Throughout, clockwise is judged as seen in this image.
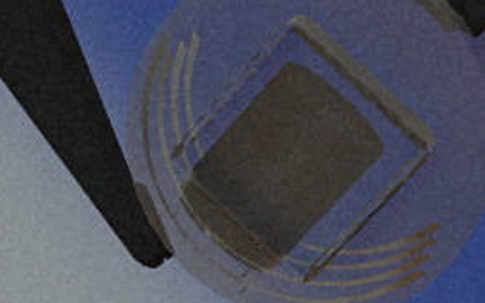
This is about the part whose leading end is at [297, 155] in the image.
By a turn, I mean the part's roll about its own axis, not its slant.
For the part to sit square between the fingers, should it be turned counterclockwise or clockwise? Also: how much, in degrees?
Clockwise, 11°
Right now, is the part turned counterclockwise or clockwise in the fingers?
Counterclockwise
